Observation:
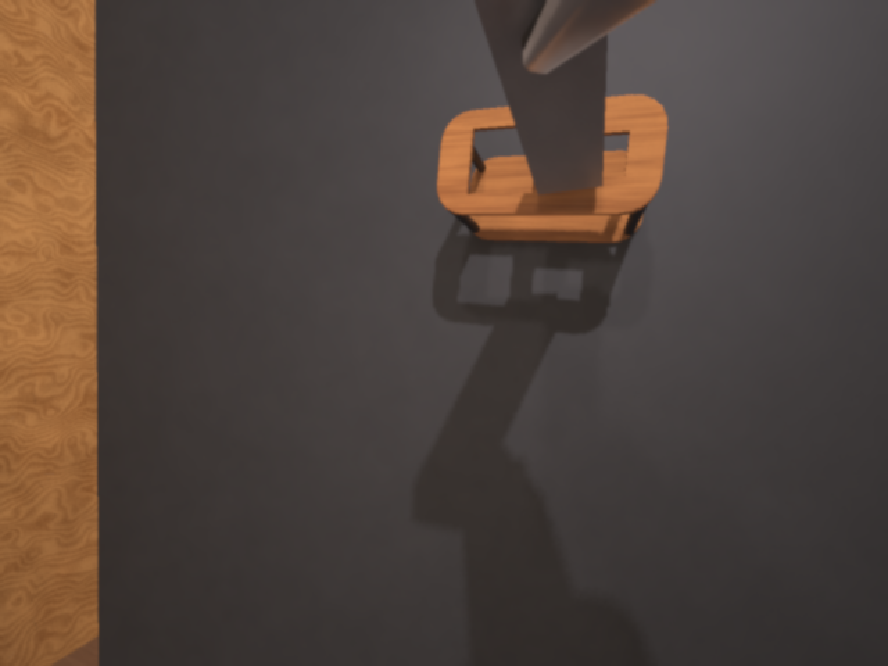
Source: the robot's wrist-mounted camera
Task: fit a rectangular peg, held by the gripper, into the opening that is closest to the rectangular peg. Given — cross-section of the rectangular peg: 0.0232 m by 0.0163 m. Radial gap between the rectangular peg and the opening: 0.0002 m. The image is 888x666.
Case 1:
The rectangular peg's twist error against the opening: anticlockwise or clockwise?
The twist error is anticlockwise.
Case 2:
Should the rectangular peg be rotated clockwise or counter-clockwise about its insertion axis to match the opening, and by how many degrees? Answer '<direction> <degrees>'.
clockwise 6
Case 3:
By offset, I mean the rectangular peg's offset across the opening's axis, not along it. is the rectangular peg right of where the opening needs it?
no
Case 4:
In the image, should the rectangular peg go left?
No
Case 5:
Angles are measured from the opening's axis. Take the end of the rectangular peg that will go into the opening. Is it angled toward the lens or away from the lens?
Toward the lens
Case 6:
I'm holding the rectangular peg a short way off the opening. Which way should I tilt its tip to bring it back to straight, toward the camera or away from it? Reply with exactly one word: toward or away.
away
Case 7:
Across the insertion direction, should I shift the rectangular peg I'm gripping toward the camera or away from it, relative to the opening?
I should shift it away from the camera.
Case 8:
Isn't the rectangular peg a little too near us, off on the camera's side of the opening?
Yes
